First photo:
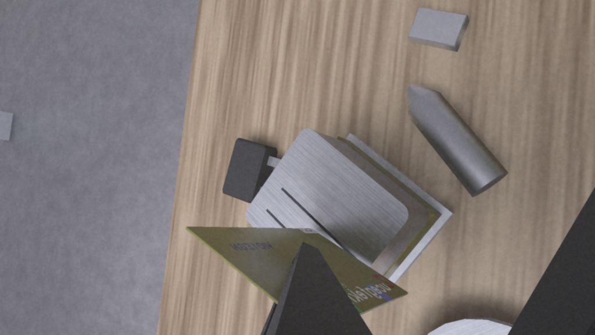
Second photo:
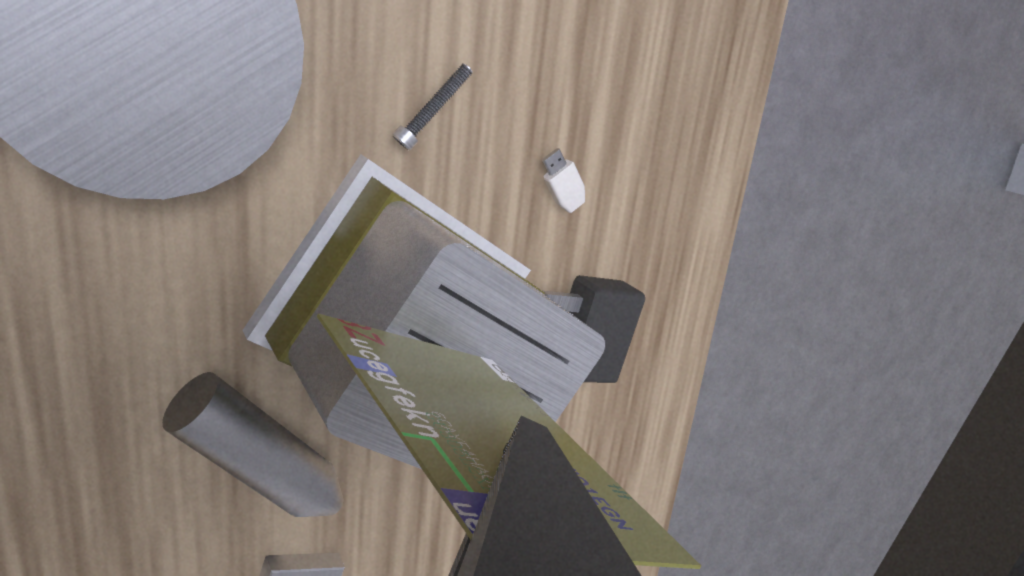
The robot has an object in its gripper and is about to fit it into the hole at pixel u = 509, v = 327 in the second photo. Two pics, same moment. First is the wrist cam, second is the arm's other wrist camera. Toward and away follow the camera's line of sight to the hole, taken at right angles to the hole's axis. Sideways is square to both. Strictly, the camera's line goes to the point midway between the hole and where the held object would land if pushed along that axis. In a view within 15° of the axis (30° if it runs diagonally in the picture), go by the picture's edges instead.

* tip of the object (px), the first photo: (356, 259)
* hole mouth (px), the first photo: (301, 244)
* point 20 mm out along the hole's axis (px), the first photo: (280, 246)
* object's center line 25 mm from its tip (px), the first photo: (333, 262)
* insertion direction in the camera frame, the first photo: [0.49, 0.10, 0.87]
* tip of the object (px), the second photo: (411, 339)
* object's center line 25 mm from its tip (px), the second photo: (452, 386)
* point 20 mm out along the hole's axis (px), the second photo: (545, 358)
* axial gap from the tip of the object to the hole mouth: 2.9 mm
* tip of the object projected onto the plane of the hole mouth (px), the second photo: (407, 335)
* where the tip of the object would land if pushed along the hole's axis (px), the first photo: (358, 258)

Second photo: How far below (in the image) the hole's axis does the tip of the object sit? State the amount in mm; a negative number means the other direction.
20.7

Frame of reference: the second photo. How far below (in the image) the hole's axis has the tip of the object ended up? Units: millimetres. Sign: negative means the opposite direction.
20.7

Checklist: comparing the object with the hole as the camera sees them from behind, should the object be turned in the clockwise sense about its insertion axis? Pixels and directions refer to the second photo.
Yes

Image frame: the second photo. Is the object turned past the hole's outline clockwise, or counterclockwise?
counterclockwise

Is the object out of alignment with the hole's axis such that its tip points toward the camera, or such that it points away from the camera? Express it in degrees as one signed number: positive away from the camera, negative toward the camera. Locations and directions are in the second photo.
-1

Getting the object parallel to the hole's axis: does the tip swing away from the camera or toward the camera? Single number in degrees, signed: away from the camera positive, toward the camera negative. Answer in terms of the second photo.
1

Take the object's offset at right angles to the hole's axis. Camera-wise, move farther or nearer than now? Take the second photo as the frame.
Farther

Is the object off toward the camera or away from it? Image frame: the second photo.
toward
